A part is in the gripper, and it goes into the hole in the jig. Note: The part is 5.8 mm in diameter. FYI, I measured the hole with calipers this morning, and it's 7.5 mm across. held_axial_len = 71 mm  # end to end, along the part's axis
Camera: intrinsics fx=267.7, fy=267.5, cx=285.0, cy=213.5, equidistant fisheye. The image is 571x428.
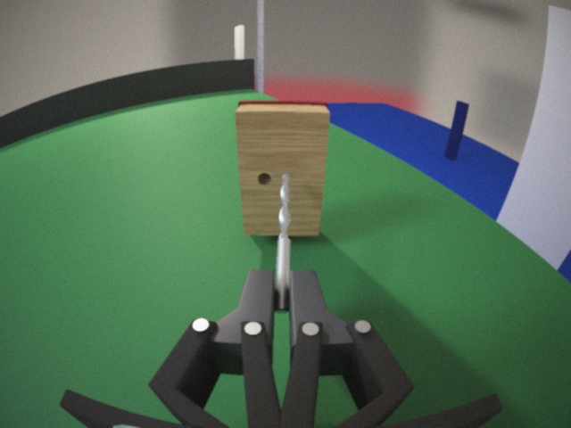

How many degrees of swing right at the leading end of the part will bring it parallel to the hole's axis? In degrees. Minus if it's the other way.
0
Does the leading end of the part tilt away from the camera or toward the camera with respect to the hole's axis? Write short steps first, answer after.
If it were straight, the part would be seen about 26° from end-on
It's seen about 45° from end-on
Its tail end leans 45 - 26 = 19° away from the camera, so its leading end points toward the camera
=> toward
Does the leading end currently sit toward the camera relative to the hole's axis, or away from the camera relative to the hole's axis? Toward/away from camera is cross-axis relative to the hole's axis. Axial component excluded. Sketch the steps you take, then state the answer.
Leading end at (286, 175), hole at (264, 179)
Gap along the axis ≈ 4.9 mm
Pushed straight in, it lands at (286, 171)
Its miss has a component of 8.7 px toward the camera
Scale that way ≈ 1.64 px/mm
Offset = 8.7 / 1.64 = 5.3 mm
=> toward
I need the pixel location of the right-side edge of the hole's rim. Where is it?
(271, 179)
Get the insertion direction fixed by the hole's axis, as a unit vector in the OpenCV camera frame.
[0.00, -0.56, 0.83]
